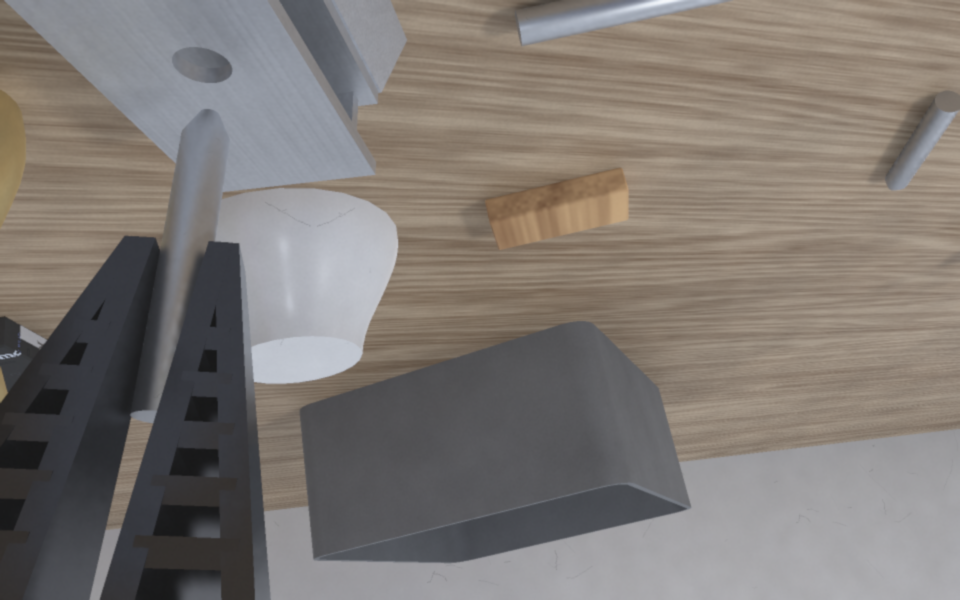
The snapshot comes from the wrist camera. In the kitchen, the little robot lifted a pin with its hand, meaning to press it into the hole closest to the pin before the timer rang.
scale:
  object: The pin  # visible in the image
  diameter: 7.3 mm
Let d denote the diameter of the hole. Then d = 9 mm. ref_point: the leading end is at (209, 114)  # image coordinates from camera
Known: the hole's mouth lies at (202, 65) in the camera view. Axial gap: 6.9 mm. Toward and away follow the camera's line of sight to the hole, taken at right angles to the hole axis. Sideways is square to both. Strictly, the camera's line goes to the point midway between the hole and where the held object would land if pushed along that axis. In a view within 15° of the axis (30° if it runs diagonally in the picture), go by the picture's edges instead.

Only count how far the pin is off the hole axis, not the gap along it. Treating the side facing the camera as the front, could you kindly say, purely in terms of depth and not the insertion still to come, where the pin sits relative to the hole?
Behind it
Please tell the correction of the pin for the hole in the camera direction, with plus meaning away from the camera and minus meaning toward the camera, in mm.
-2.7 mm
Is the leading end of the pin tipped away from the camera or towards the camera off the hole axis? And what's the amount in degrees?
away, 1°
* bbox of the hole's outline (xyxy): [172, 47, 232, 83]
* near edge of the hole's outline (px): (204, 48)
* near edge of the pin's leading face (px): (210, 109)
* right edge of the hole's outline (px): (232, 71)
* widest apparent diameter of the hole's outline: 62 px
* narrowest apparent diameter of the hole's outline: 34 px
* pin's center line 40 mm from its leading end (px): (170, 355)
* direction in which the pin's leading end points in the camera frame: [0.00, -0.92, 0.39]
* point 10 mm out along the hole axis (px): (195, 120)
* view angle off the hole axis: 55°
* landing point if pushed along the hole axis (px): (214, 78)
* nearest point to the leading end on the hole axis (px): (197, 102)
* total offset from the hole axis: 3.3 mm
